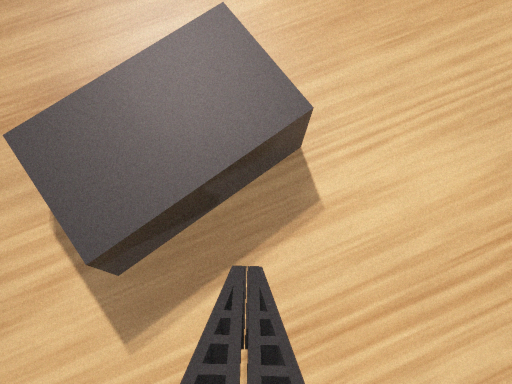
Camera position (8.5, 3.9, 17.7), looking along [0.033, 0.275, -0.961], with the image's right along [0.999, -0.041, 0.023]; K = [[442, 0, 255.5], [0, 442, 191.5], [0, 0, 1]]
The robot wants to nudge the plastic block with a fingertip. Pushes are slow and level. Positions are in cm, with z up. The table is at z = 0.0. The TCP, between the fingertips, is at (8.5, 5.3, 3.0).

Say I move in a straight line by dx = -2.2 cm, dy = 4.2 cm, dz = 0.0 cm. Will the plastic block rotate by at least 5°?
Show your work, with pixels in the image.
The push goes from (246, 275) to (181, 159).
In the image, it goes mostly up.
The center of mass is at (169, 141). Projected to the push's height, it's at (164, 129).
The push's line passes through the center of mass.
Pushing up, through the center of mass, slides it with almost no turn.
Answer: No

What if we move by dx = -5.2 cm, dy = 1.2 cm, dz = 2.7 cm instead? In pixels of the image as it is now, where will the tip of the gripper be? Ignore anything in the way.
(55, 228)

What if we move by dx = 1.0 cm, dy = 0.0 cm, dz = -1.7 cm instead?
(275, 278)

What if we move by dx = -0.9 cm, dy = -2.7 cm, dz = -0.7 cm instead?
(221, 361)

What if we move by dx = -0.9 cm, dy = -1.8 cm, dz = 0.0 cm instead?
(220, 333)
